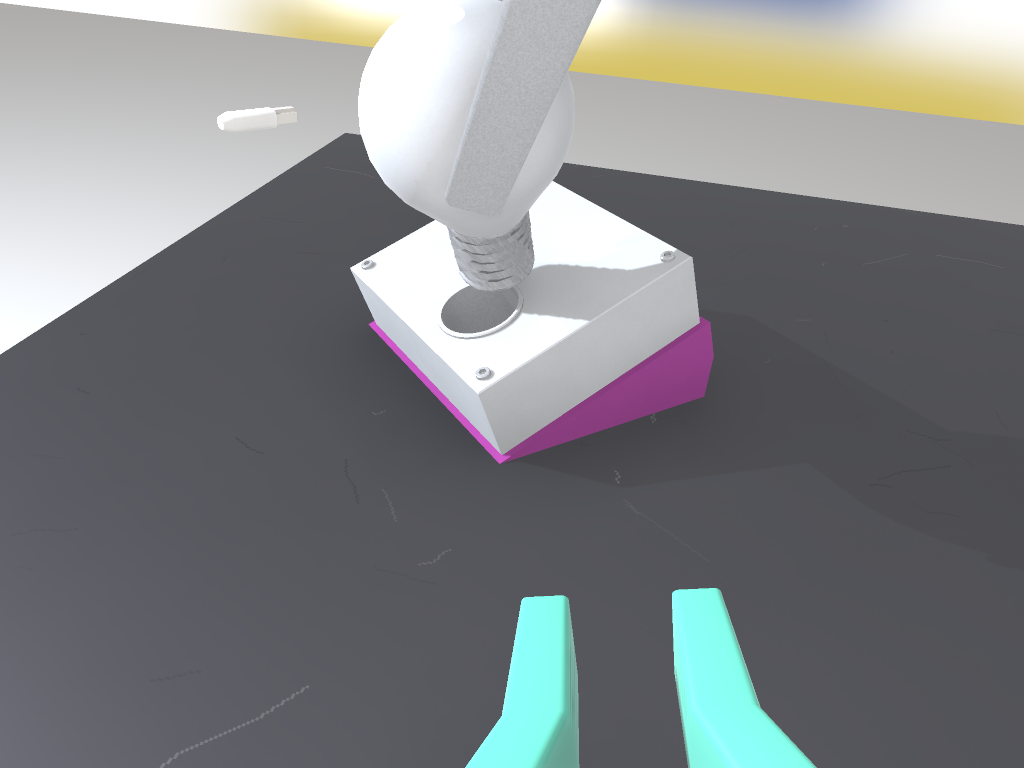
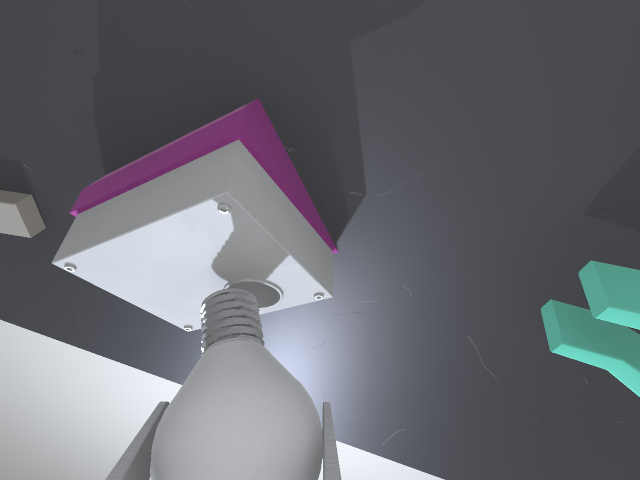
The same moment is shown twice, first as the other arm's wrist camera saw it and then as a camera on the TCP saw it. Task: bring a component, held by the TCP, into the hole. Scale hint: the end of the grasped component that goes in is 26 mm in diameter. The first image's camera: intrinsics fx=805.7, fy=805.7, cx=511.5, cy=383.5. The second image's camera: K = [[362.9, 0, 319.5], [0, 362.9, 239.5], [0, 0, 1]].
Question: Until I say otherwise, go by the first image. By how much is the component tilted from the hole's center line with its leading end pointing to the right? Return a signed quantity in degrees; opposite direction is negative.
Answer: -4.1

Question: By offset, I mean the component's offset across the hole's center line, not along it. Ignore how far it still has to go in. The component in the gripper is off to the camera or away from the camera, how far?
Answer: Away from the camera, 7 mm.

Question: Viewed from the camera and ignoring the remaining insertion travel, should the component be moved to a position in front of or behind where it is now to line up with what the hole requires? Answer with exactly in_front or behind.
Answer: in_front

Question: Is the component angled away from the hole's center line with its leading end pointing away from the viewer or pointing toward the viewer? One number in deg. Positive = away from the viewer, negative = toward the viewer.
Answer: 14.1
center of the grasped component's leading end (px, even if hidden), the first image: (496, 263)
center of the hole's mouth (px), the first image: (479, 306)
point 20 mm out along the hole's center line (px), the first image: (462, 257)
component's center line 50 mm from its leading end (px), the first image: (472, 142)
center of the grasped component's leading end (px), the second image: (230, 303)
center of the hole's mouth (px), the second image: (253, 295)
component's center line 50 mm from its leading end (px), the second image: (238, 417)
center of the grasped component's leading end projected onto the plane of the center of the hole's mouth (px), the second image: (232, 286)
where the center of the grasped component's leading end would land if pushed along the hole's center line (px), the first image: (503, 284)
